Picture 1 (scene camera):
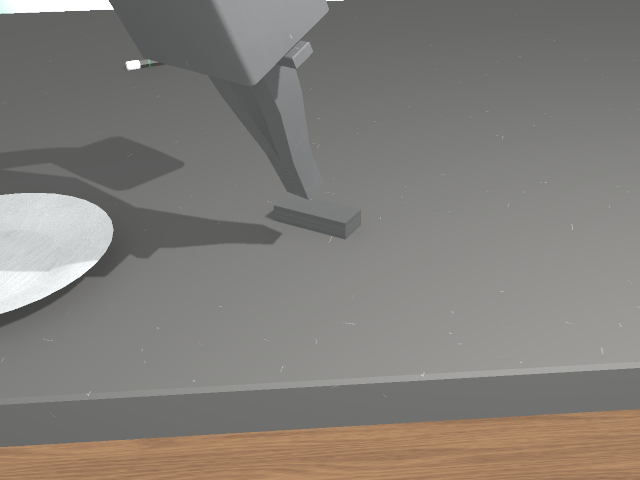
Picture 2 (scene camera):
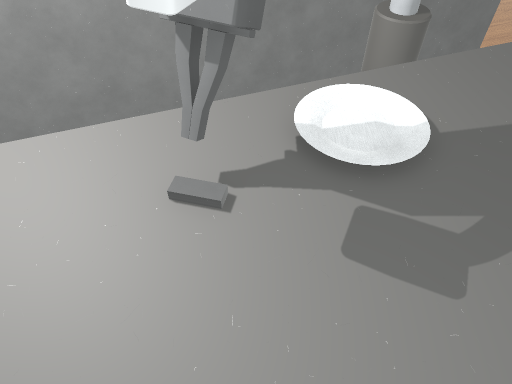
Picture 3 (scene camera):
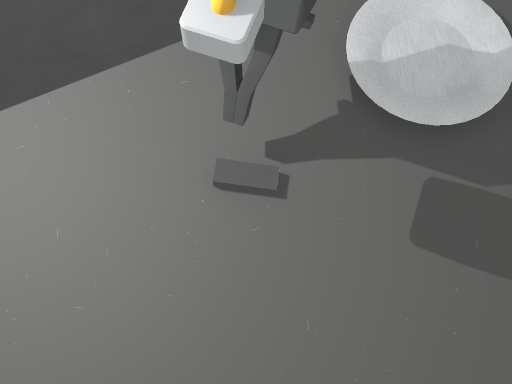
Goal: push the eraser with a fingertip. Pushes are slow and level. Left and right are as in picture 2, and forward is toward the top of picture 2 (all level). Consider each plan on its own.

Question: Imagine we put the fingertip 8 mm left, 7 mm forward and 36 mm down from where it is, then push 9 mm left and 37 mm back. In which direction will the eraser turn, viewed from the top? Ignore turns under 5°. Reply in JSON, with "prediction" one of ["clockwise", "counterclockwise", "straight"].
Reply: {"prediction": "counterclockwise"}

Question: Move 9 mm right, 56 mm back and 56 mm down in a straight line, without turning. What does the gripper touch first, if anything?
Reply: The eraser

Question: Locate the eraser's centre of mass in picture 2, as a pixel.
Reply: (198, 191)

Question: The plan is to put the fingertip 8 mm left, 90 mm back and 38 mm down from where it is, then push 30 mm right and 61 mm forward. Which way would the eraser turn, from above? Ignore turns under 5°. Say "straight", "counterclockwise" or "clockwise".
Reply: counterclockwise

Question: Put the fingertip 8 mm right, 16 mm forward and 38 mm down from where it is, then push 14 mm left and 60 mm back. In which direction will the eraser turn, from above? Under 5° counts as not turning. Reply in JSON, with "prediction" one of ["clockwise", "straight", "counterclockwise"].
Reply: {"prediction": "counterclockwise"}

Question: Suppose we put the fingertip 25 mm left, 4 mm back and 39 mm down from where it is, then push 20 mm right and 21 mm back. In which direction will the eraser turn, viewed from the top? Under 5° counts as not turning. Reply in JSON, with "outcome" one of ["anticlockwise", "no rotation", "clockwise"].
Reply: {"outcome": "anticlockwise"}

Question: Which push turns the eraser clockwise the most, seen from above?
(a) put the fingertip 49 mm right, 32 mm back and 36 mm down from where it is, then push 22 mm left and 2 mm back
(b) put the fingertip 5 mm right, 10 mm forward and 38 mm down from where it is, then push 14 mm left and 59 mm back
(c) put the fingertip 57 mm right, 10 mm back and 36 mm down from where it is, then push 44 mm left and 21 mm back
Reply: (c)

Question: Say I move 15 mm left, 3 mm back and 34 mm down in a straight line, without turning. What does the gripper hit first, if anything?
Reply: Nothing
